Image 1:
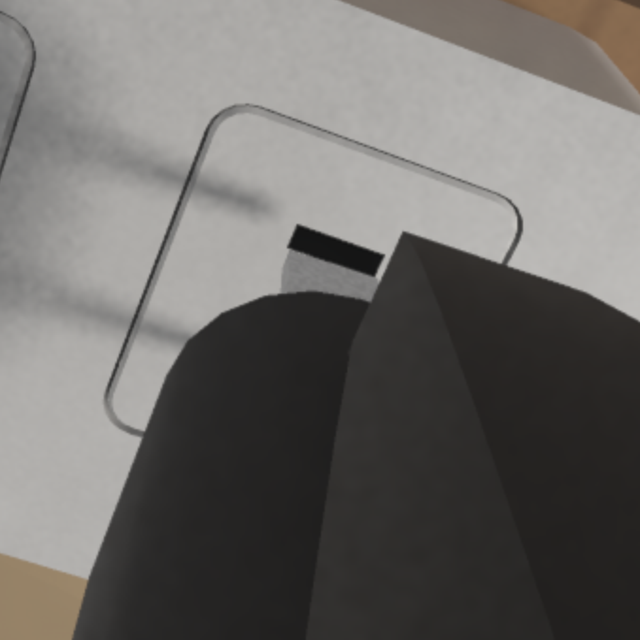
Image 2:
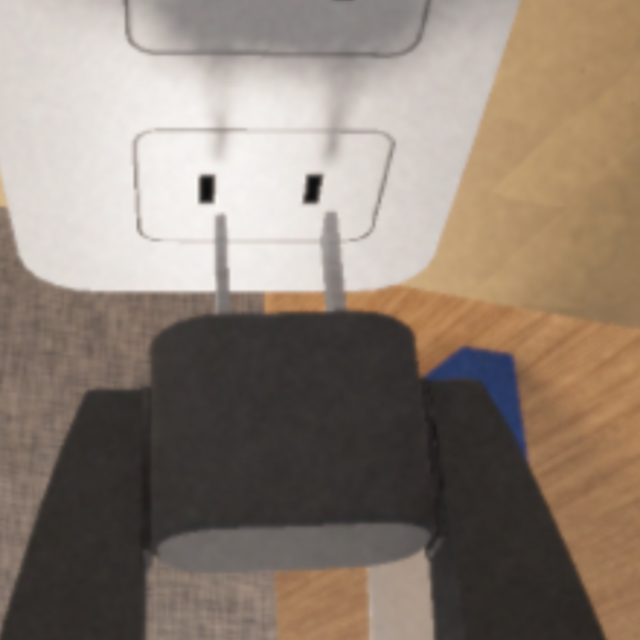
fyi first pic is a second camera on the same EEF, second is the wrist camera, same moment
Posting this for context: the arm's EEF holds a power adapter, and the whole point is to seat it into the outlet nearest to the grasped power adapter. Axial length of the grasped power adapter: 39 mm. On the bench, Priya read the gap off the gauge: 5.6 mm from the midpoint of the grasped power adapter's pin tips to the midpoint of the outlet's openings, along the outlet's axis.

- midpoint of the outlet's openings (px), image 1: [304, 319]
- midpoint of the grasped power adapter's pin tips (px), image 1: [297, 345]
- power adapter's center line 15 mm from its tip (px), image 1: [292, 506]
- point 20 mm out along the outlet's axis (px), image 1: [295, 524]
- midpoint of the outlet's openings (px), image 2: [260, 189]
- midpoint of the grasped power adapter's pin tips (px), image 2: [274, 224]
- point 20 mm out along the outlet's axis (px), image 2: [266, 338]
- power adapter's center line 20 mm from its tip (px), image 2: [284, 381]
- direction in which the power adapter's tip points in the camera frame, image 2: [-0.03, -0.83, 0.56]
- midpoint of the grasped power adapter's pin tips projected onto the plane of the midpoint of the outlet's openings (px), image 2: [272, 185]
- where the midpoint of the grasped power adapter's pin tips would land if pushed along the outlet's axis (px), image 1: [300, 300]

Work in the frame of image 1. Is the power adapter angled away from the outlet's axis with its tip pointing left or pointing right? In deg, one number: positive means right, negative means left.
-1

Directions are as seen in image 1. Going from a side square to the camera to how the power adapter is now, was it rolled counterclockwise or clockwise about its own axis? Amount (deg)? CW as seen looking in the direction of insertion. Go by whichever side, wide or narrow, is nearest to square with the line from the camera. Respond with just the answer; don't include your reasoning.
clockwise, 18°

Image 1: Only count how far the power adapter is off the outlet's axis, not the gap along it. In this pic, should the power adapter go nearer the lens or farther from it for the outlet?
Farther

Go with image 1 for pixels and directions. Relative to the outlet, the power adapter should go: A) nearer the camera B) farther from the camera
B
